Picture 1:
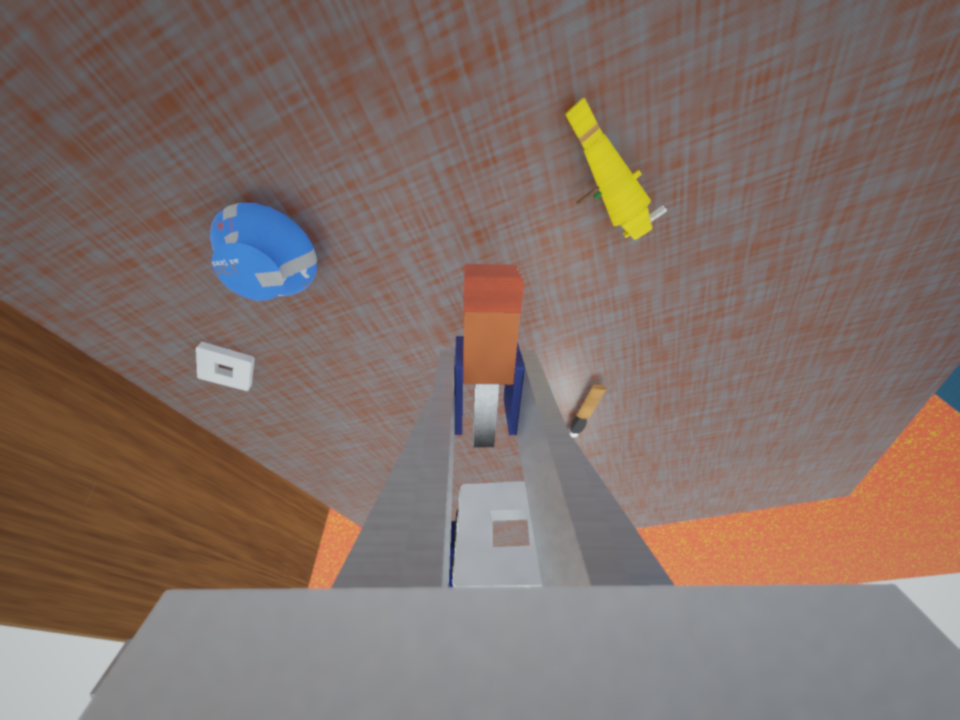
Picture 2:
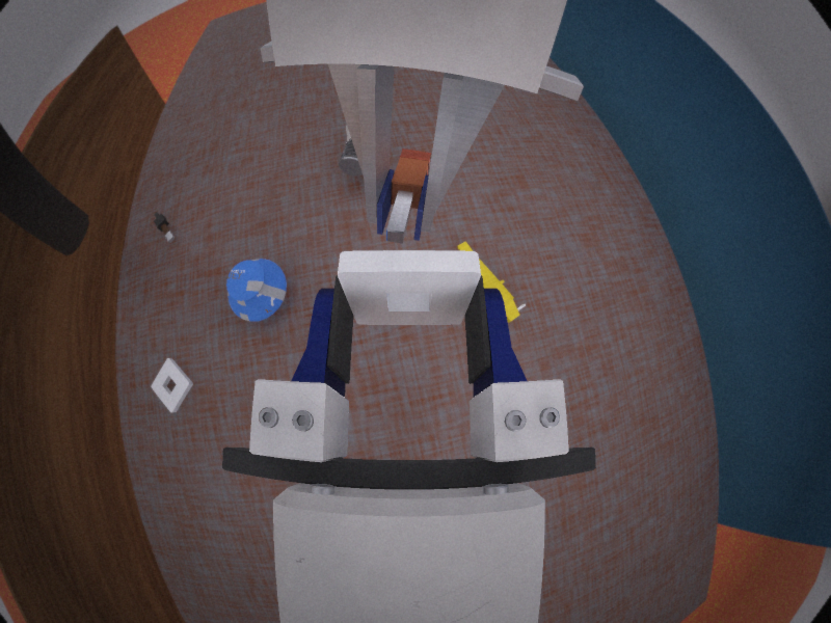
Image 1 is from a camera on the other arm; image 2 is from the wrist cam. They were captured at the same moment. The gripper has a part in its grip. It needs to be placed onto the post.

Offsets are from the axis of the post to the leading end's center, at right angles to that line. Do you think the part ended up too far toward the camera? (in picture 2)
Yes
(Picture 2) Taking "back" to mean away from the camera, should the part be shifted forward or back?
back
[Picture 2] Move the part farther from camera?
Yes
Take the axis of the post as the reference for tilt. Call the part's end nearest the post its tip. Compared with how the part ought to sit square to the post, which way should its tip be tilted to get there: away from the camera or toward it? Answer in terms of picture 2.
Away from the camera
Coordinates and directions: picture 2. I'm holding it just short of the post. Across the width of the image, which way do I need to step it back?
To the left.
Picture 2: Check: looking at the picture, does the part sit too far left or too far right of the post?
Too far right
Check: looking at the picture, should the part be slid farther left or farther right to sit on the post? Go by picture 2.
Farther left
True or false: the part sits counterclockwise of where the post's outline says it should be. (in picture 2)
True.
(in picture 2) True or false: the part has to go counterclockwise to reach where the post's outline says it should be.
False.
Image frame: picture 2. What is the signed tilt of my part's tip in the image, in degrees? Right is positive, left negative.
-10°
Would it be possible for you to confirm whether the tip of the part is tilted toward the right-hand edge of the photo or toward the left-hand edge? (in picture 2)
It is tilted toward the left-hand edge.
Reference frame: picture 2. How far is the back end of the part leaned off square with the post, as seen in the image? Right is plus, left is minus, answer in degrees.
10°
